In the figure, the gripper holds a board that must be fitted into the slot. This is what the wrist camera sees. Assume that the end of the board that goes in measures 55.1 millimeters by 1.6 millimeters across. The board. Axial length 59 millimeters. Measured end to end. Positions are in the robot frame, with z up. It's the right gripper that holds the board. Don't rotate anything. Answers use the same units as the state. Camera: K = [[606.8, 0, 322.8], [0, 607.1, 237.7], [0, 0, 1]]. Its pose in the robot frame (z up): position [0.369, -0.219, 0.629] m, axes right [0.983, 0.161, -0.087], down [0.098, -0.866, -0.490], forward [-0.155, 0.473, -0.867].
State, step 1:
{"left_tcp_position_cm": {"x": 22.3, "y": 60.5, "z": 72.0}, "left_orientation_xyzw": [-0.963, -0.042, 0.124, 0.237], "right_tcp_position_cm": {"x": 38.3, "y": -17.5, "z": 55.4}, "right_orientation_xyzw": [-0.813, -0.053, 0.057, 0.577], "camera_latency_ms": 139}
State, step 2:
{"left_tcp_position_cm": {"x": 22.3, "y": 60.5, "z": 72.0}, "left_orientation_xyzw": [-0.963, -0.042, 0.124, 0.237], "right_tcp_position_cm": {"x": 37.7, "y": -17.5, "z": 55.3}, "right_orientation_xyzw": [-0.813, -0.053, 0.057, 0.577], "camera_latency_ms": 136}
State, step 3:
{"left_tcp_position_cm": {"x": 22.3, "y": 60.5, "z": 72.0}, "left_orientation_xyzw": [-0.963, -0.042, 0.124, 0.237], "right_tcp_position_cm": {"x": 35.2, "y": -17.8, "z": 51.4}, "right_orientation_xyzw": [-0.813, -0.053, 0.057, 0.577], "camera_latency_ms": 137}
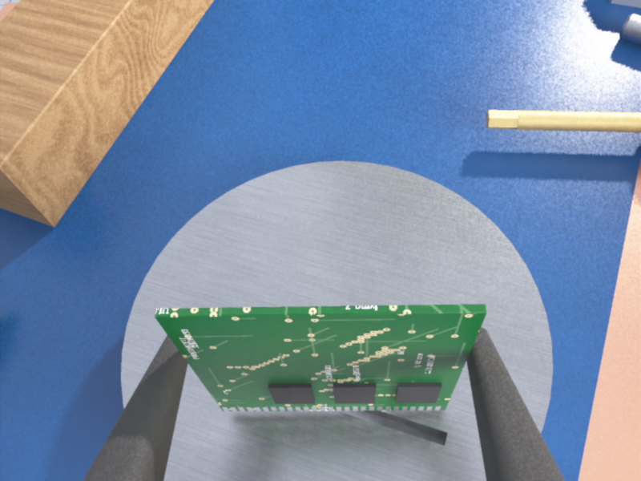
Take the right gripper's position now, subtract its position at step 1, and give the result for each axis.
{"x": -3.1, "y": -0.3, "z": -4.0}
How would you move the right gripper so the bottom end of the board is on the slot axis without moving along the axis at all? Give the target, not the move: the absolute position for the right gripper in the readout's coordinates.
{"x": 35.2, "y": -17.6, "z": 51.4}
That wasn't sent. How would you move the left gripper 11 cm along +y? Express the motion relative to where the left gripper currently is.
{"x": 0.0, "y": 11.0, "z": 0.0}
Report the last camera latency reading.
137 ms
